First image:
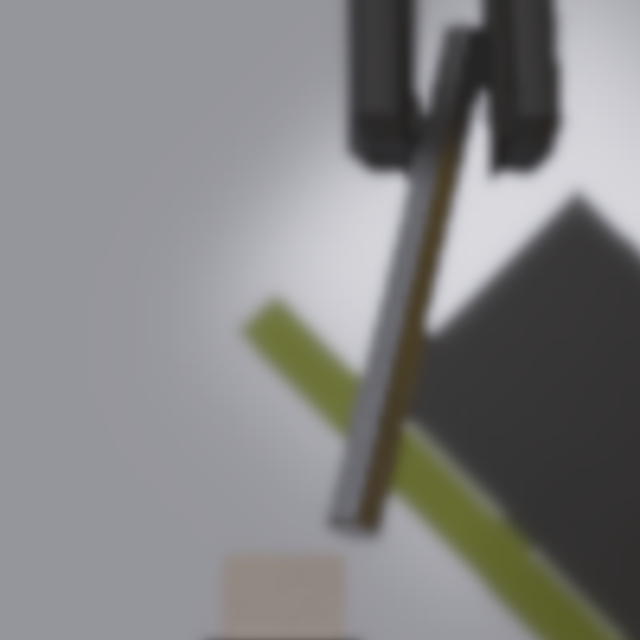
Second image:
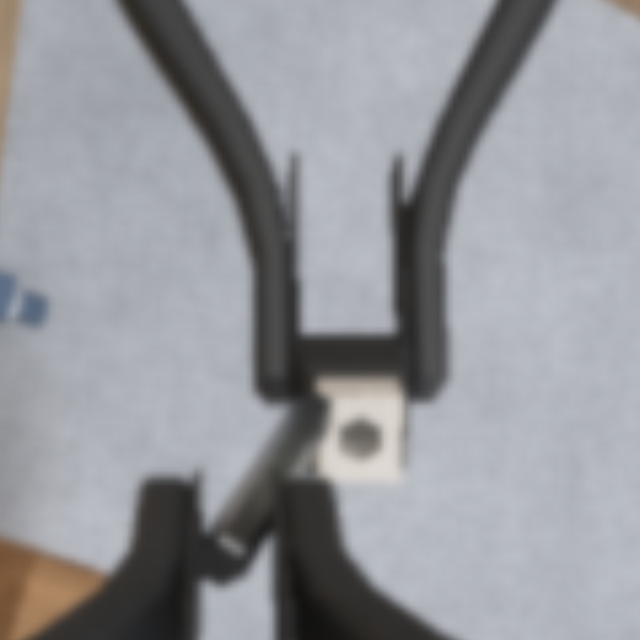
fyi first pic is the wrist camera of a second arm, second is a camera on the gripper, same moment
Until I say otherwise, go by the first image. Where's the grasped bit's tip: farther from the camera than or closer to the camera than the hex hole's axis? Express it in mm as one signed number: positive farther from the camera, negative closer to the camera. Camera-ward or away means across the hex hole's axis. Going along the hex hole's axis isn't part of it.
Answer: -4
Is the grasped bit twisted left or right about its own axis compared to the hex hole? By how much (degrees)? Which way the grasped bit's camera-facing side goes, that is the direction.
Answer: Unclear from this view: probably between 8.0 degrees left and 22.0 degrees right. I'd look again from closer, or from another side.
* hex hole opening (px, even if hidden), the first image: [283, 567]
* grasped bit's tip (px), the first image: [352, 532]
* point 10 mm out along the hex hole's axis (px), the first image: [284, 448]
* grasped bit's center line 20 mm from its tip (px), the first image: [407, 301]
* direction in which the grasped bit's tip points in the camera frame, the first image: [-0.24, 0.92, -0.31]
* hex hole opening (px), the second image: [360, 439]
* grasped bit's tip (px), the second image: [314, 410]
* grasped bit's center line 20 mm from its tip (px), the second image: [279, 467]
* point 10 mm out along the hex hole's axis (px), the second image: [367, 467]
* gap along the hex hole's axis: 2 mm
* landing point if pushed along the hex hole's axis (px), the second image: [314, 405]
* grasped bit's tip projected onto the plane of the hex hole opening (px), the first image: [352, 556]
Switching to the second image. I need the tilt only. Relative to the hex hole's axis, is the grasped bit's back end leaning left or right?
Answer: left
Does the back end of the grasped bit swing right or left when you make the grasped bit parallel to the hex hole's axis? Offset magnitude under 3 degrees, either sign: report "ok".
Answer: right
